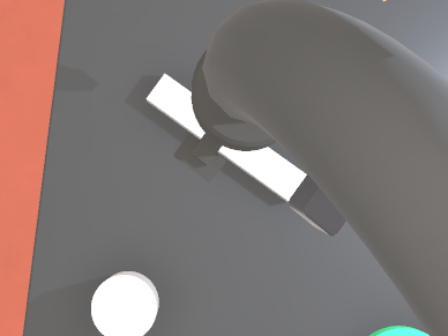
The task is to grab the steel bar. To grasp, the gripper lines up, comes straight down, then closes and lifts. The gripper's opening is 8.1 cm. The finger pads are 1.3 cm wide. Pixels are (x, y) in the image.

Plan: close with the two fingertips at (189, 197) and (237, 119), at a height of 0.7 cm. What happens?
It's held firmly, and lifts cleanly.
